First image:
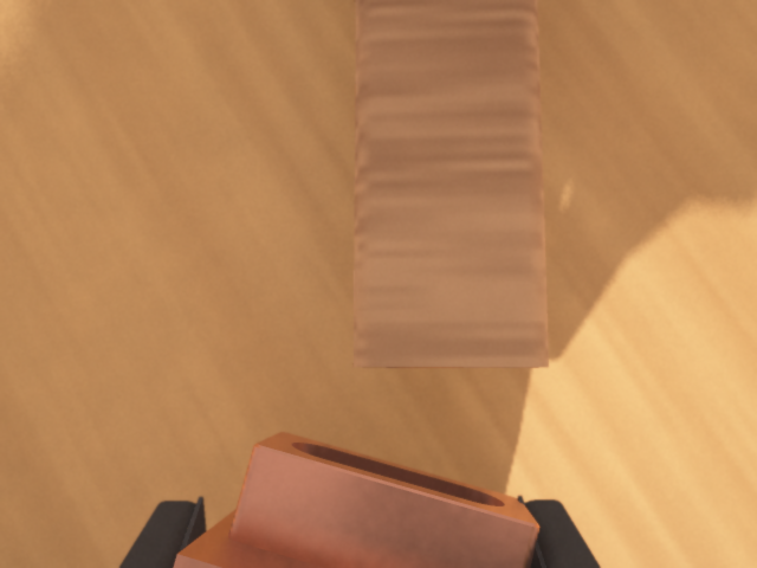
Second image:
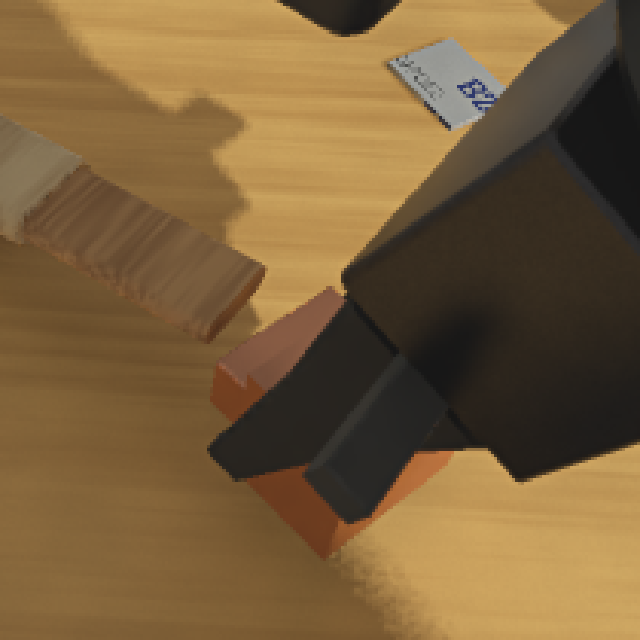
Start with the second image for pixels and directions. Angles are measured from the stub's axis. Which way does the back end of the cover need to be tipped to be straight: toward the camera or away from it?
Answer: The back end needs to be tipped away from the camera.
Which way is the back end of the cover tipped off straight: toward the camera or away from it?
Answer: The back end is tipped toward the camera.
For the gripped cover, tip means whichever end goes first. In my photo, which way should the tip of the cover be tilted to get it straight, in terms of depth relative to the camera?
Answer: Toward the camera
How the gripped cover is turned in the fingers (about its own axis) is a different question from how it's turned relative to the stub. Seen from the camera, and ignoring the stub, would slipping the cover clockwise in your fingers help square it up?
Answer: Yes
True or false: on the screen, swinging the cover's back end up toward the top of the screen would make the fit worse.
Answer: False
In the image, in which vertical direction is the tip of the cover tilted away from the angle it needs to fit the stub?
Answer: Up
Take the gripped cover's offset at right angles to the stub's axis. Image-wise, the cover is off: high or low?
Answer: Low
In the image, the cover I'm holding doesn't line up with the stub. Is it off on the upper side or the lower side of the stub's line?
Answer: lower
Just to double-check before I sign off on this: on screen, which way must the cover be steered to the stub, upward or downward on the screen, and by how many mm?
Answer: Upward, 3.8 mm
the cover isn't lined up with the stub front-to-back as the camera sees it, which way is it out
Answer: forward, toward the camera
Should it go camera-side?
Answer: No.
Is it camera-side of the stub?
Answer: Yes.
